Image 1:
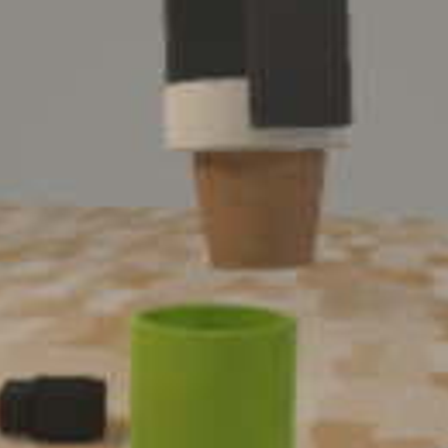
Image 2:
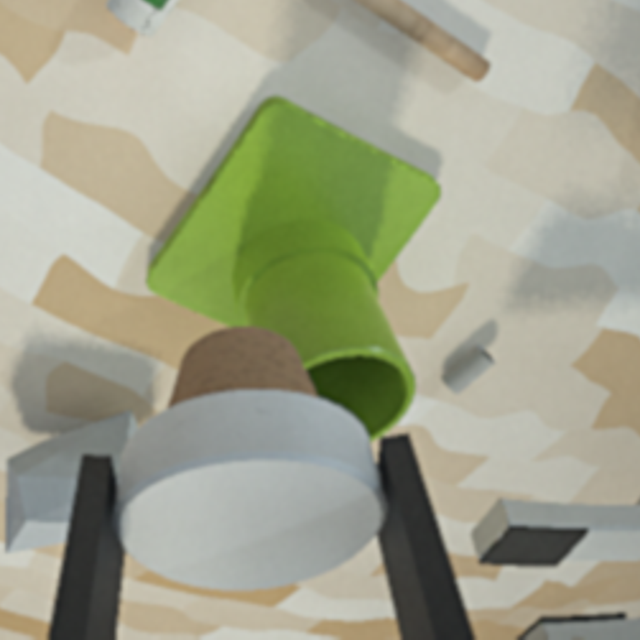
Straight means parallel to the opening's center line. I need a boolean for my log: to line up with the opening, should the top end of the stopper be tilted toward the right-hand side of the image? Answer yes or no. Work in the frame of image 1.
yes
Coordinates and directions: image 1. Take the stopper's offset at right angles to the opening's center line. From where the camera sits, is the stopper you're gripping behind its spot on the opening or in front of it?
Behind
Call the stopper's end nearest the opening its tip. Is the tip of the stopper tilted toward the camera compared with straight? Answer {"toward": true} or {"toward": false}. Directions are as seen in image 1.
{"toward": true}
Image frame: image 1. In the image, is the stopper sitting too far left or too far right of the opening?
Right
